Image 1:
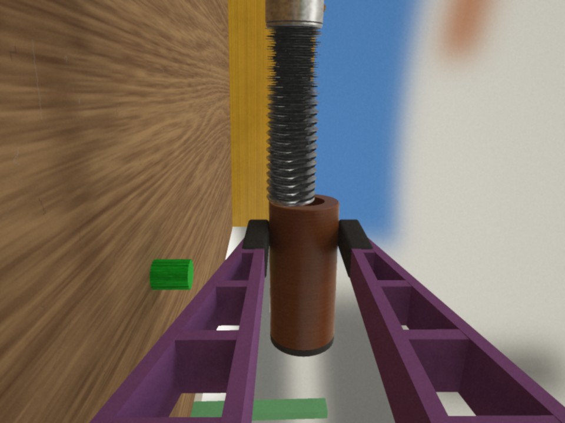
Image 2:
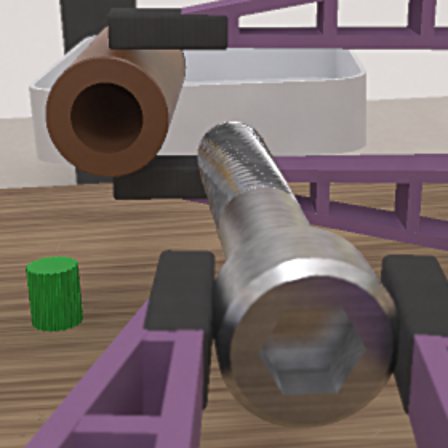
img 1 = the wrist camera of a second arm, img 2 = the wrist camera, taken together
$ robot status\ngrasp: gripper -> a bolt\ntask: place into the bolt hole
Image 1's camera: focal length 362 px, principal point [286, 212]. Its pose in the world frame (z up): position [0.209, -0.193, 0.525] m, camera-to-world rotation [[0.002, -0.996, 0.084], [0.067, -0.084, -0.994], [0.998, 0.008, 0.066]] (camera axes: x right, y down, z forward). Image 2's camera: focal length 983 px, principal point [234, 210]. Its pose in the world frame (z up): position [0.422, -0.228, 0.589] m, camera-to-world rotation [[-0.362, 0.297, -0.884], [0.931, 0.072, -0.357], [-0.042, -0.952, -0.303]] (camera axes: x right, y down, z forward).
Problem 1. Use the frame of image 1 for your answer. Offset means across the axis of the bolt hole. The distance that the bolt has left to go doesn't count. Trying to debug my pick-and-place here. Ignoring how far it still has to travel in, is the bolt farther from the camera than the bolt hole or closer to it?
Closer
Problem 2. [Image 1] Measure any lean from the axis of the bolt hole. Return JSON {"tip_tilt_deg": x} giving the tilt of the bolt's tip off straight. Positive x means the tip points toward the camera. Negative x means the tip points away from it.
{"tip_tilt_deg": -7}
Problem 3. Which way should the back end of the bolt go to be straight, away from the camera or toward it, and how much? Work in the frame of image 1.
Away from the camera, 7 degrees.
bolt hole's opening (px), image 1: [303, 200]
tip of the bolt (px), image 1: [290, 198]
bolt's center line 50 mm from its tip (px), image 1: [294, 25]
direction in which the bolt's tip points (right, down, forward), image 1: [-0.01, 0.92, 0.39]
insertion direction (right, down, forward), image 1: [0.00, 0.96, 0.27]
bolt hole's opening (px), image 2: [106, 118]
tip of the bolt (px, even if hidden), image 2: [231, 154]
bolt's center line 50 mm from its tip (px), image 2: [261, 227]
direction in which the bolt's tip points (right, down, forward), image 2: [-0.11, -0.32, 0.94]
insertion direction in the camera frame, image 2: [0.02, -0.33, 0.95]
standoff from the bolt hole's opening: 7.8 mm
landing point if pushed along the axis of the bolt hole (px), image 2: [231, 145]
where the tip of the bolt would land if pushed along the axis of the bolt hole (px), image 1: [290, 221]
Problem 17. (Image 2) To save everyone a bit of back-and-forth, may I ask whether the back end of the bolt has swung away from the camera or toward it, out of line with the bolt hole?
Toward
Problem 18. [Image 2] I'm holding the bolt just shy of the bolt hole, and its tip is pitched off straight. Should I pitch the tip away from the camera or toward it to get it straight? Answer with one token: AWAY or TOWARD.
TOWARD
